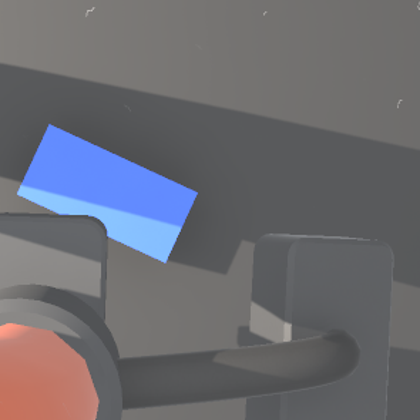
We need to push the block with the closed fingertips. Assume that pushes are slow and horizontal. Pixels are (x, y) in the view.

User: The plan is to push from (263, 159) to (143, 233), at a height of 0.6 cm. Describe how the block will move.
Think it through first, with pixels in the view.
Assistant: In the view, it goes mostly left.
The center of mass is at (107, 193).
The push's line passes below the center of mass.
Pushing left, below the center of mass, turns it clockwise.
Answer: It slides, and turns clockwise by about 25° (seen from above).
